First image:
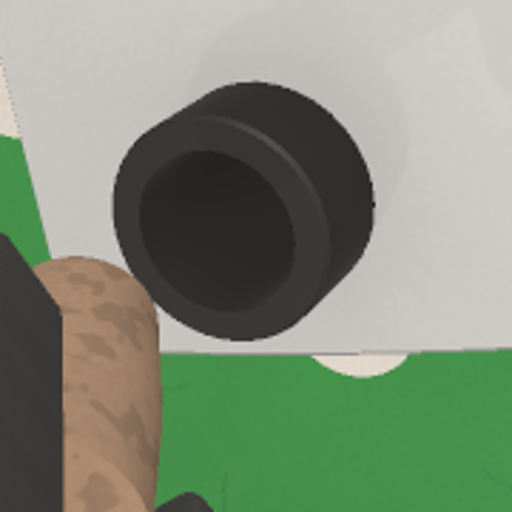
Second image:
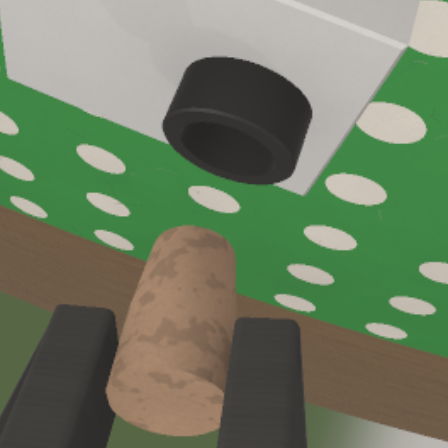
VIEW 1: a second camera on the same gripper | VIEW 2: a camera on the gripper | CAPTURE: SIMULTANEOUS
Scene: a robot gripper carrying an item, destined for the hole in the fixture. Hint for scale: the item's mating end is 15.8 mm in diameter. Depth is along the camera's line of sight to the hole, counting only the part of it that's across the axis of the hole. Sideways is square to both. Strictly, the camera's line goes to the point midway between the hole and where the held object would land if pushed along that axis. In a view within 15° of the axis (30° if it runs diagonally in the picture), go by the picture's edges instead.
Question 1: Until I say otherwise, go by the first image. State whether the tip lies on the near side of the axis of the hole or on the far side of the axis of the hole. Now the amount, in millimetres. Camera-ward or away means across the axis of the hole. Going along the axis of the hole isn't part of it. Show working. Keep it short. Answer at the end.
The first image: tip at [80, 324], hole at [214, 232]
The second image: tip at [194, 255], hole at [227, 150]
Let g be the gap along the axis, d the offset away from the first image's camera, and s the offset downward in the first image
s ≈ -0.6 mm
In the first image it looks 13.4 mm out along the axis: 0.61 g + 0.8 d = 13.4
In the second image it looks 17.3 mm out along the axis: 0.9 g + 0.38 d - 0.21 s = 17.3
Solving: g = 17.7 mm, d = 3.2 mm
Answer: far side, 3.2 mm
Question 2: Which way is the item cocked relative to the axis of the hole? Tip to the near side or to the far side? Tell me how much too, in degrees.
far side, 19°
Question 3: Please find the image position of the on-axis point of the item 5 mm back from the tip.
[71, 354]
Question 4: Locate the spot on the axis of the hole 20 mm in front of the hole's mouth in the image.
[92, 324]
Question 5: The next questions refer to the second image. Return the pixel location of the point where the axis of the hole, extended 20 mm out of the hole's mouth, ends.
[184, 260]
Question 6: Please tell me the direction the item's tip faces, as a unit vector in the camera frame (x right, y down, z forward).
[0.06, -0.51, 0.86]
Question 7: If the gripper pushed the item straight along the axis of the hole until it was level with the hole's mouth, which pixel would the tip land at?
[230, 160]
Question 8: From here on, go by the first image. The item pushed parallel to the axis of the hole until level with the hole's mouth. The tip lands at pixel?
[187, 245]
